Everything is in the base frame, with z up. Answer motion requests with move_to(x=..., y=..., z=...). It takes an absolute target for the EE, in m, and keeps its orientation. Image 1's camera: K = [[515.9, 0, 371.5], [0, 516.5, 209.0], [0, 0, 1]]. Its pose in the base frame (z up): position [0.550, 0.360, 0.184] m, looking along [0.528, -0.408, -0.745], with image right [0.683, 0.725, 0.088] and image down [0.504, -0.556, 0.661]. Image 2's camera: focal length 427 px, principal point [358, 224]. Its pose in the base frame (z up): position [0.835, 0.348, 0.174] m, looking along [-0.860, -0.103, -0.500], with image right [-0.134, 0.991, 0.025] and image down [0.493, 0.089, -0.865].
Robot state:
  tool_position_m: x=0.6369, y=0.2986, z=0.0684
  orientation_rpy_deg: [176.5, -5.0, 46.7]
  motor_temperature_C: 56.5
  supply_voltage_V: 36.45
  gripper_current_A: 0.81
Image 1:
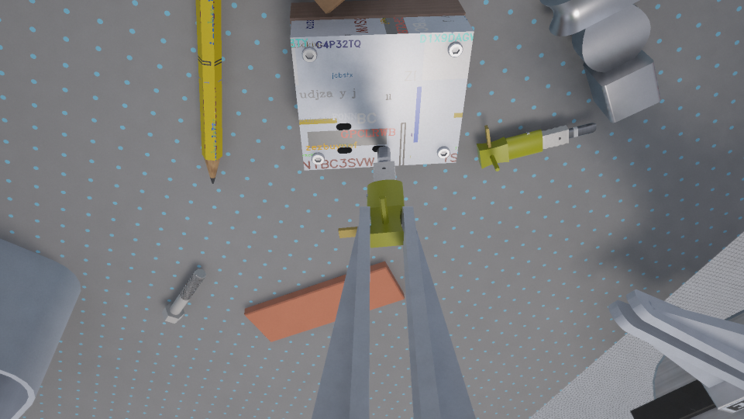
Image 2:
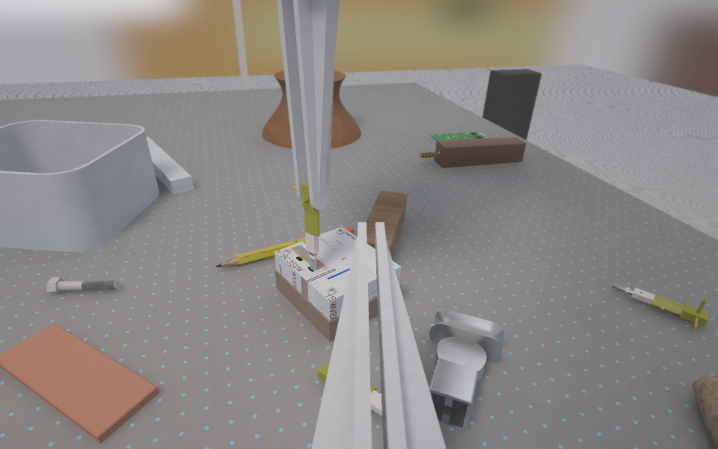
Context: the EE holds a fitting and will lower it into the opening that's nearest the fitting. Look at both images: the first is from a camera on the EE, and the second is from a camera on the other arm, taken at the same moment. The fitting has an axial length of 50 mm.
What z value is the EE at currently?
0.0684 m
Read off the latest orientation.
[176.5, -5.0, 46.7]
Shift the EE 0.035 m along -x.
move_to(x=0.6019, y=0.2986, z=0.0684)
